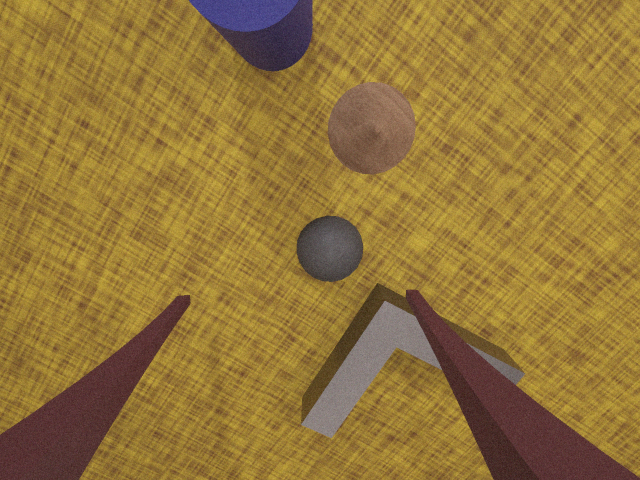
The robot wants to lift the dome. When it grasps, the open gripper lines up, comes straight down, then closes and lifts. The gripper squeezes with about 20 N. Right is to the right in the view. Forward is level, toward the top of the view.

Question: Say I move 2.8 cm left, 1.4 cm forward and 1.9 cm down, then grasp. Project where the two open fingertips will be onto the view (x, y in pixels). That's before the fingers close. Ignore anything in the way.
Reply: (148, 260) and (348, 255)

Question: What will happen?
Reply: A finger hits the dome on the way in.

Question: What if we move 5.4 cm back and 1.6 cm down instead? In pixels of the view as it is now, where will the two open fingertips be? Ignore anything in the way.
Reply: (209, 369) and (392, 364)

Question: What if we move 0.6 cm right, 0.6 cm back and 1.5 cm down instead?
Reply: (211, 295) and (409, 290)
